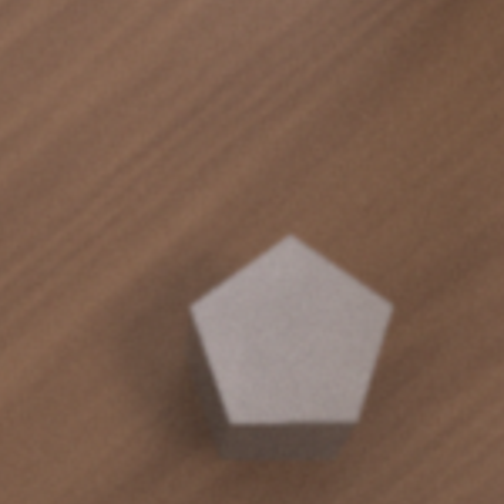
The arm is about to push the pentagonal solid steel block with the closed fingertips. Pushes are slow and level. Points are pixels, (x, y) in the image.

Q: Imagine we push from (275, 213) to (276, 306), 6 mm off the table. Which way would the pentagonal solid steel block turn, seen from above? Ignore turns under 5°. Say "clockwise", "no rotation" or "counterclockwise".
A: no rotation
